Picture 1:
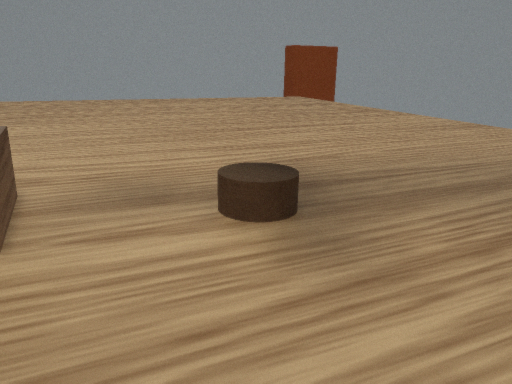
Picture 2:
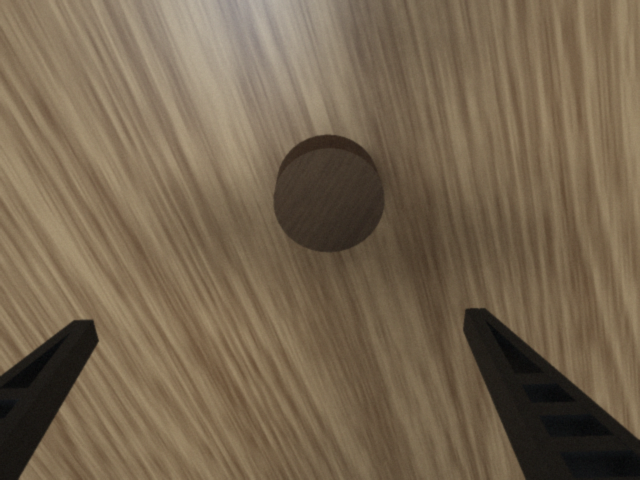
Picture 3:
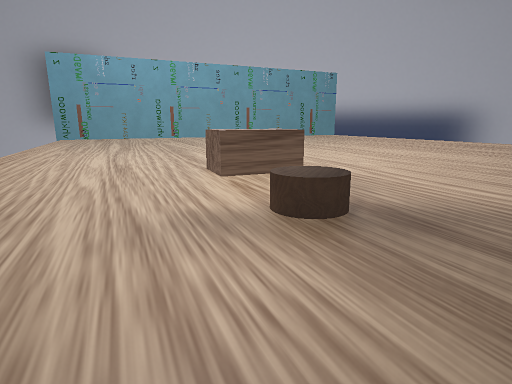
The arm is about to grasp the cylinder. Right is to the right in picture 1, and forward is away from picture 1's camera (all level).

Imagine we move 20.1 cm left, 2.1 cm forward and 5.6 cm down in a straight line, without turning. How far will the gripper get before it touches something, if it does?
All the way
